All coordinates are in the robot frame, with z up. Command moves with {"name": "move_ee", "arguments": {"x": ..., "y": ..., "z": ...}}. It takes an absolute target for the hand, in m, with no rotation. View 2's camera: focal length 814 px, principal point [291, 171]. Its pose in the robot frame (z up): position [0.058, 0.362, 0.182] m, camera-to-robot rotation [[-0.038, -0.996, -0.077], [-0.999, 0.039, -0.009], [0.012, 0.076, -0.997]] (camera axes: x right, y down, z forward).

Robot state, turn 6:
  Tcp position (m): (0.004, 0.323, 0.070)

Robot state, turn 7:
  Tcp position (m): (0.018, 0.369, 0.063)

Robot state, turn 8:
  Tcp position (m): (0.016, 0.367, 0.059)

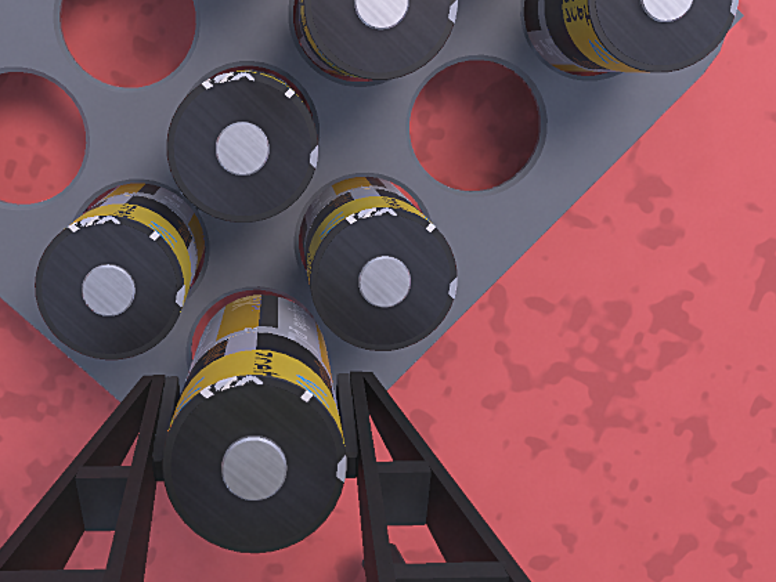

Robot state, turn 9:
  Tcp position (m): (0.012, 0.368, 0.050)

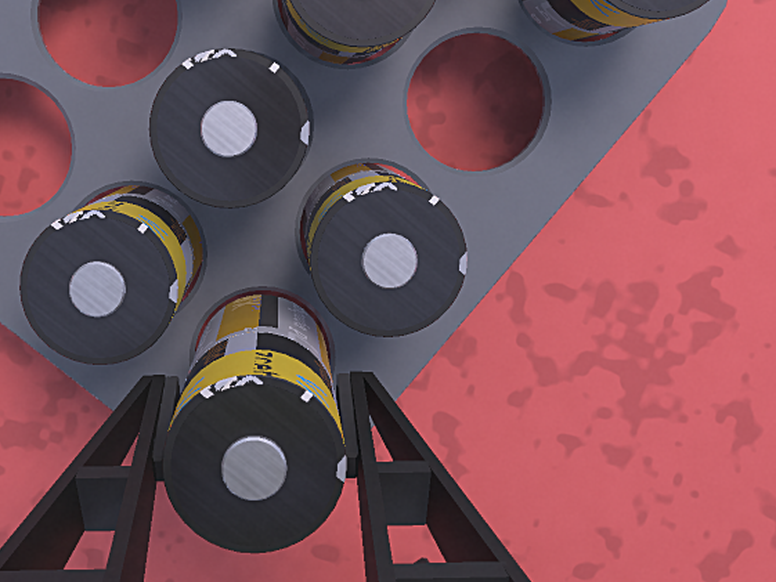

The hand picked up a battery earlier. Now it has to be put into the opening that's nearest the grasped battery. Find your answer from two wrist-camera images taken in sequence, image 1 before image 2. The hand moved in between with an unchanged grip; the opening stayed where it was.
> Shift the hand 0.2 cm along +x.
{"name": "move_ee", "arguments": {"x": 0.014, "y": 0.368, "z": 0.050}}
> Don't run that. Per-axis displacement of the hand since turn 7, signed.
(-0.006, -0.001, -0.013)
